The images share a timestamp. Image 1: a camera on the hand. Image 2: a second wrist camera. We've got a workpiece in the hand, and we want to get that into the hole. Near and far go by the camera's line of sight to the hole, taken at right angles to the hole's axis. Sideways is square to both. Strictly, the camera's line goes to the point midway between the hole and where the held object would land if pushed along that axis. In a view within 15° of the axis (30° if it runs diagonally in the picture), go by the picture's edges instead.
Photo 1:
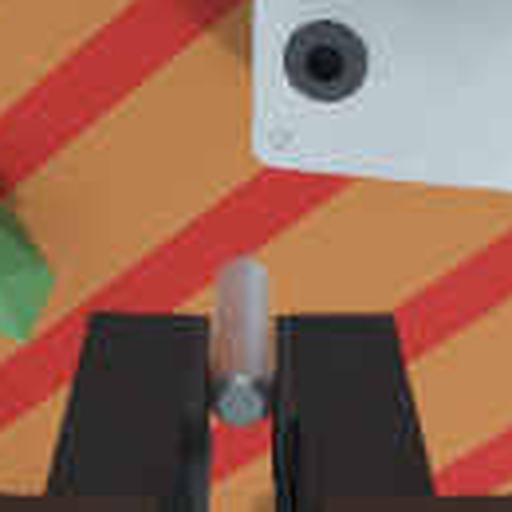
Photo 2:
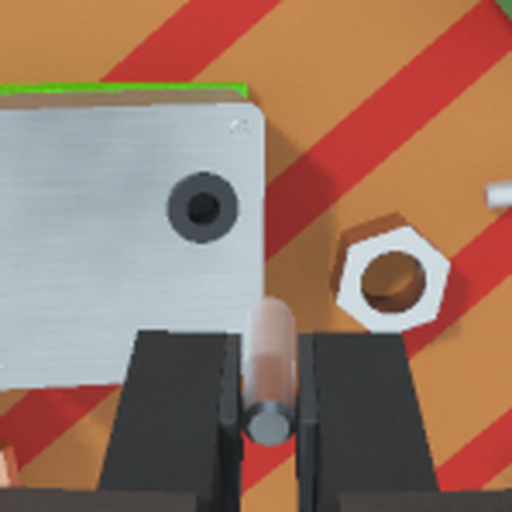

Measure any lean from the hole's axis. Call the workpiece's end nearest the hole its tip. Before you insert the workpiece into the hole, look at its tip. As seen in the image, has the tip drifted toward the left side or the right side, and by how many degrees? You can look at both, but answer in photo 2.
The right side, 13 degrees

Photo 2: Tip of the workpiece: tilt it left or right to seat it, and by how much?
Left by 13°

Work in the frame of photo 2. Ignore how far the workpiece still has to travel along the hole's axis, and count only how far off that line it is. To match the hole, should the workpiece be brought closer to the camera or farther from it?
Farther
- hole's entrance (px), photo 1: [325, 63]
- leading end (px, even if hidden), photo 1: [242, 278]
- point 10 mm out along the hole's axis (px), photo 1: [316, 82]
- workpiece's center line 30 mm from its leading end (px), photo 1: [241, 401]
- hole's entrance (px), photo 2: [203, 209]
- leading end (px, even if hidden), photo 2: [270, 315]
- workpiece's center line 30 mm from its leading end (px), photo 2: [269, 424]
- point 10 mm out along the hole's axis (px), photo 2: [210, 221]
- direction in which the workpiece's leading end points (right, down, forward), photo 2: [-0.02, -0.32, 0.95]
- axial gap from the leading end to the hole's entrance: 72 mm
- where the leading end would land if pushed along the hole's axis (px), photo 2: [201, 195]
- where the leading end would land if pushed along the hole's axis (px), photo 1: [327, 79]

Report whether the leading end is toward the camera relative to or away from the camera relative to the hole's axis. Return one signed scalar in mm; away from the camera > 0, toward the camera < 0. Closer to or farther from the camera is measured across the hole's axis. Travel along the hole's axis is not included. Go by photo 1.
3

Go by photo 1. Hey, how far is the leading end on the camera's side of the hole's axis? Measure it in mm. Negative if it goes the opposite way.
-3

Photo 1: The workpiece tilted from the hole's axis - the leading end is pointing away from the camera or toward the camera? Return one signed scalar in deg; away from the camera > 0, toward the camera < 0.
9

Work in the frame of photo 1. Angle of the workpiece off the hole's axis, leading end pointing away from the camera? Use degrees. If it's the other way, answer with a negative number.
9
